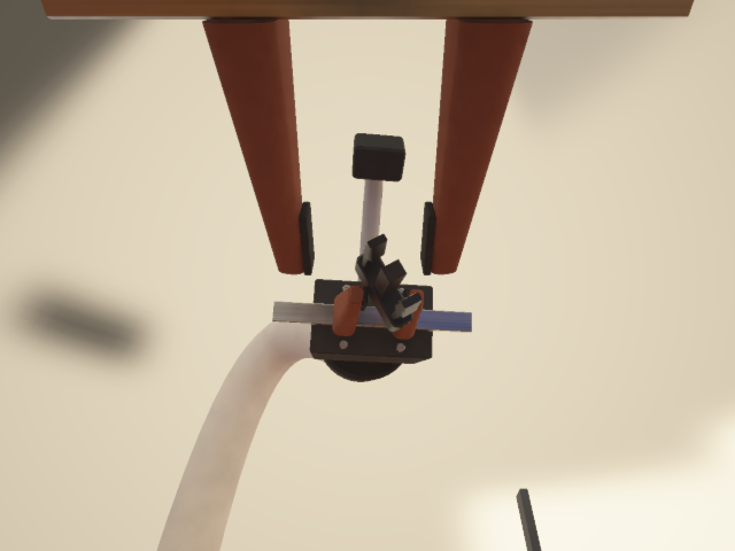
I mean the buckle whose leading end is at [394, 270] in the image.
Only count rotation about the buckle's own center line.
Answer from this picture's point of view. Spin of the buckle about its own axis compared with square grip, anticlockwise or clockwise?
anticlockwise
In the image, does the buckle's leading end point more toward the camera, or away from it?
toward
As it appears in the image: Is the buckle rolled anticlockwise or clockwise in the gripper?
anticlockwise
